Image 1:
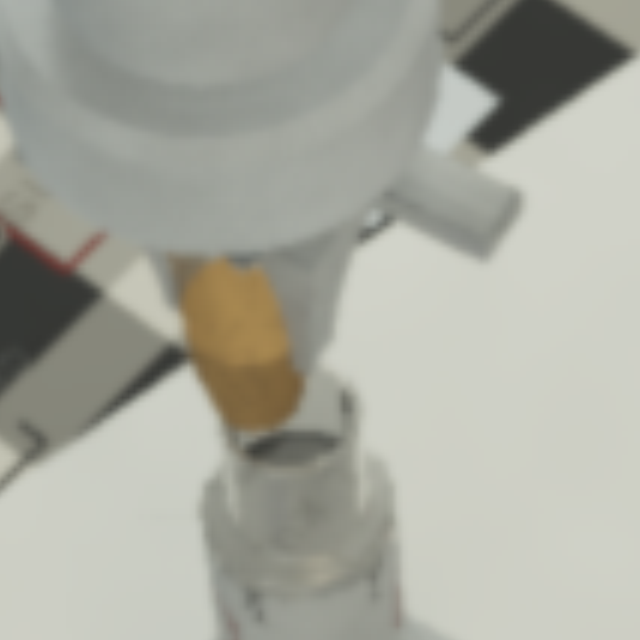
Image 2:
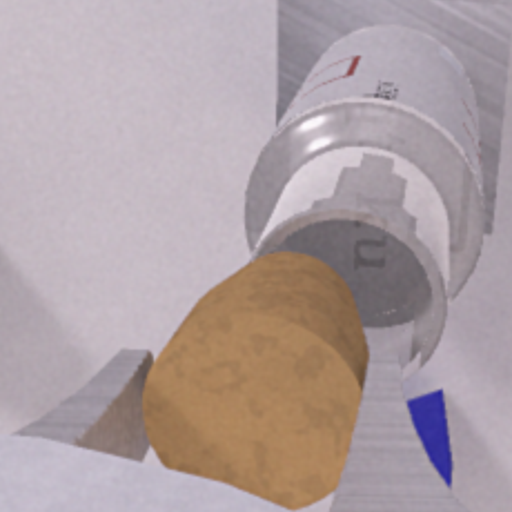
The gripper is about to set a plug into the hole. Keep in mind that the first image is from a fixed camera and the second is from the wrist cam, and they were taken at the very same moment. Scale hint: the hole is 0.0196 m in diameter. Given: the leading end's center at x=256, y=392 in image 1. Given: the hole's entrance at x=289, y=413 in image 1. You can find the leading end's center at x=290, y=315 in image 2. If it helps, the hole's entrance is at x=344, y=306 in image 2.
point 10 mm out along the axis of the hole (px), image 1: x=285, y=379
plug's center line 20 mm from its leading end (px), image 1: x=248, y=324
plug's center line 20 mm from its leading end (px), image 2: x=262, y=397
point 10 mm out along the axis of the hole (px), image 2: x=335, y=342
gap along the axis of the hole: 2 mm
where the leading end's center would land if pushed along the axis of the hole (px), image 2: x=293, y=308
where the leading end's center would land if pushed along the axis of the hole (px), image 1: x=257, y=399

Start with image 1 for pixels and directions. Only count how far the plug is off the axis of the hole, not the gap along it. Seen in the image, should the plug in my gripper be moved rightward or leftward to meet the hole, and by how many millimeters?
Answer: Rightward, 5 mm

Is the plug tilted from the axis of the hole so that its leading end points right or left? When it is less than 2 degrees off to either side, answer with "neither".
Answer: neither

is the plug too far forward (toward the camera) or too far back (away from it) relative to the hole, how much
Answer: too far back, 3 mm

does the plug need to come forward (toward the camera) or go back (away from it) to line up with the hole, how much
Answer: forward, 3 mm
